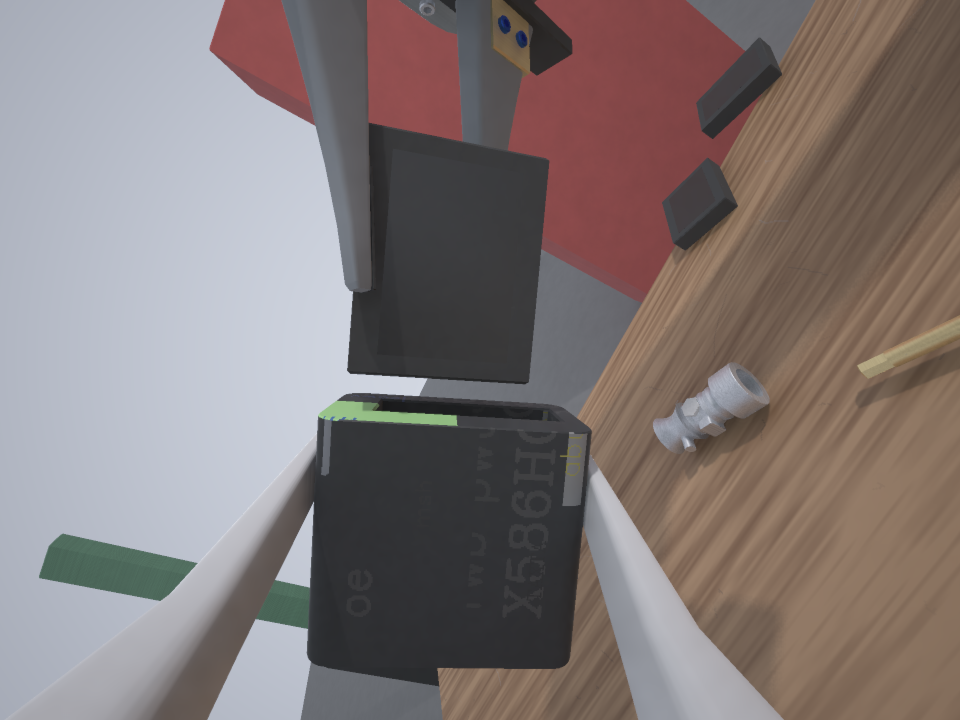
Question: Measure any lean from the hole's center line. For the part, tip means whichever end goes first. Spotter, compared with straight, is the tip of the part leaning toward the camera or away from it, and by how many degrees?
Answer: Toward the camera, 2°
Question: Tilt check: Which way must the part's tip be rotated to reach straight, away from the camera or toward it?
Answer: The tip must be rotated 2° away from the camera.
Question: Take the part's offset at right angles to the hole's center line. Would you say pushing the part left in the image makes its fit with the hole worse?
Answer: Yes
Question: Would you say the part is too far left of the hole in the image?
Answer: Yes
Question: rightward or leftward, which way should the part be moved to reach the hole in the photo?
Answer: rightward
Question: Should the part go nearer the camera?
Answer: No
